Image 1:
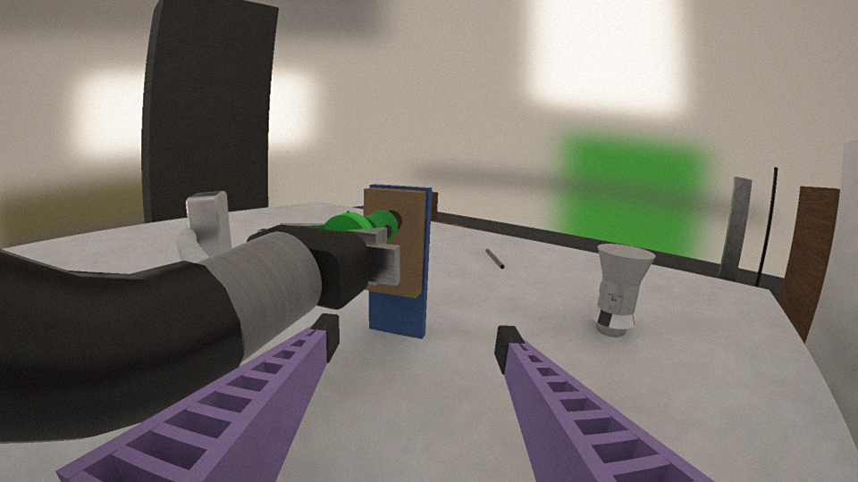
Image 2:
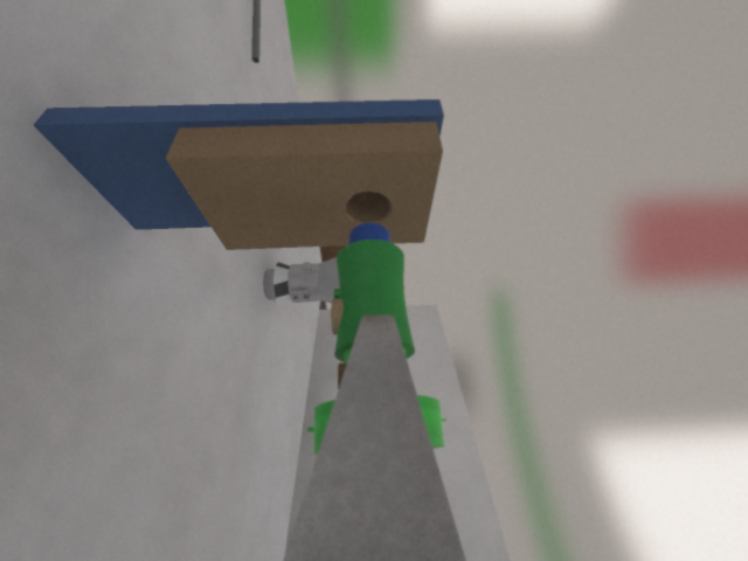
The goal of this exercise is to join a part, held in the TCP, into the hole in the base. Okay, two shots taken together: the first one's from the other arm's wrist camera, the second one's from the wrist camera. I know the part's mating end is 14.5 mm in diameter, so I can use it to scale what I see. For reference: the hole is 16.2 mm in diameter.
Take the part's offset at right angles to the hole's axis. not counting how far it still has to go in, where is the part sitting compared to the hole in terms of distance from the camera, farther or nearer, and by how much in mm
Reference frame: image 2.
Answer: farther, 2.0 mm
